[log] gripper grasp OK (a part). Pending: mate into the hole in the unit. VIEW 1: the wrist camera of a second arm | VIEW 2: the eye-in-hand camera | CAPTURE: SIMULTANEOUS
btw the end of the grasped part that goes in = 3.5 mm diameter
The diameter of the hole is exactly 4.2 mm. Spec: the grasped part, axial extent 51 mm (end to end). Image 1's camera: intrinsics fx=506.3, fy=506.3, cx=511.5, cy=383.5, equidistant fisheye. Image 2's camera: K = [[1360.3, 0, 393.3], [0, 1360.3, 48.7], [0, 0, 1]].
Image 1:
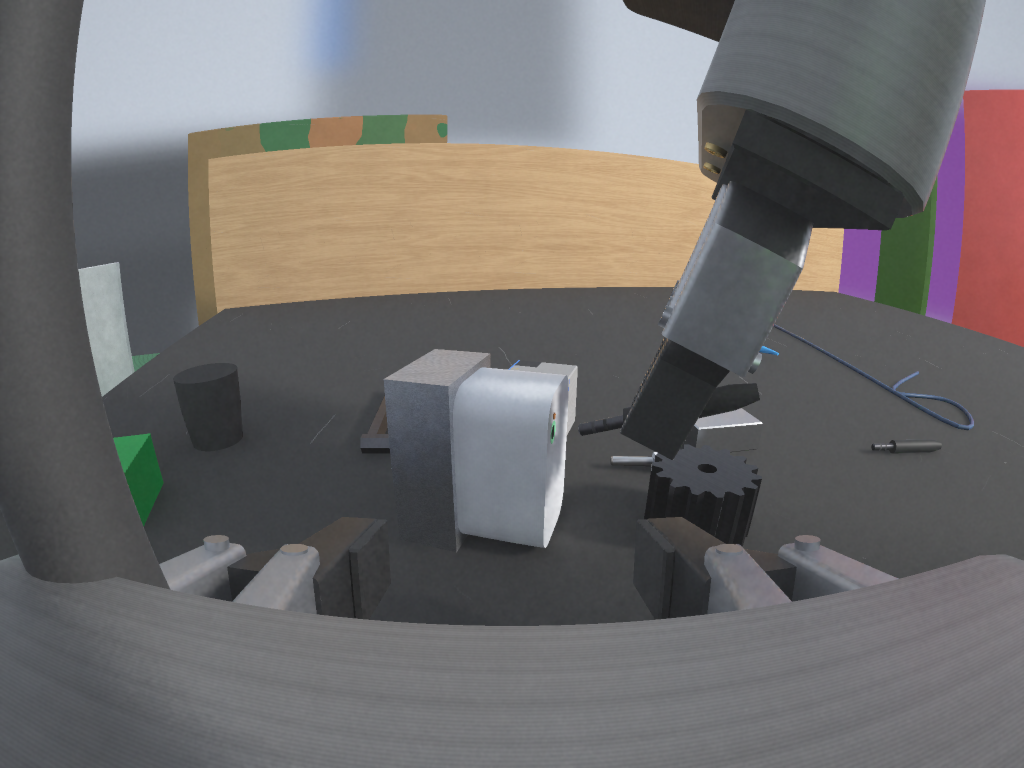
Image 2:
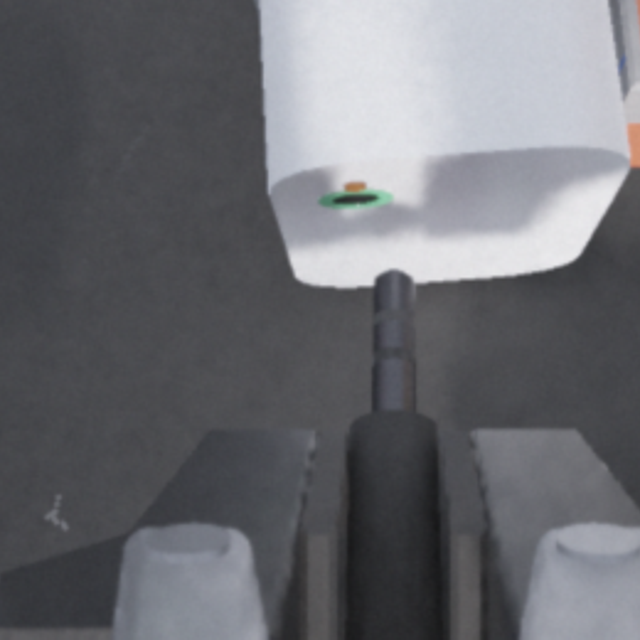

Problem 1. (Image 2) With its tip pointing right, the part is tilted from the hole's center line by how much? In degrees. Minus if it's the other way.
4
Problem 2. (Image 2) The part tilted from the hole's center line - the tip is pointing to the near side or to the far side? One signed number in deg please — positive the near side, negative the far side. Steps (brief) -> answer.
If it were straight, the part would be seen about 79° from end-on
It's seen about 58° from end-on
Its rear end leans 79 - 58 = 21° to the near side, so its tip points to the far side
Answer: -21
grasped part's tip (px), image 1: (579, 430)
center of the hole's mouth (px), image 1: (552, 432)
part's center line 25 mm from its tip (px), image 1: (665, 412)
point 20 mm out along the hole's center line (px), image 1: (623, 440)
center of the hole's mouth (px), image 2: (356, 198)
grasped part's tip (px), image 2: (393, 276)
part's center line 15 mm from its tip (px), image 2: (393, 442)
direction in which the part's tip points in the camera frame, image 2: [0.00, -0.75, 0.66]
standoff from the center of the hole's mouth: 7.1 mm
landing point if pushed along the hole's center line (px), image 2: (387, 195)
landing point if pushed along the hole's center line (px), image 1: (555, 427)
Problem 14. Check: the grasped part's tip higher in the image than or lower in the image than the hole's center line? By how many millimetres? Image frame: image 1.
1.4 mm higher
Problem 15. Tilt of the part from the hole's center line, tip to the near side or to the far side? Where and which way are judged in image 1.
far side
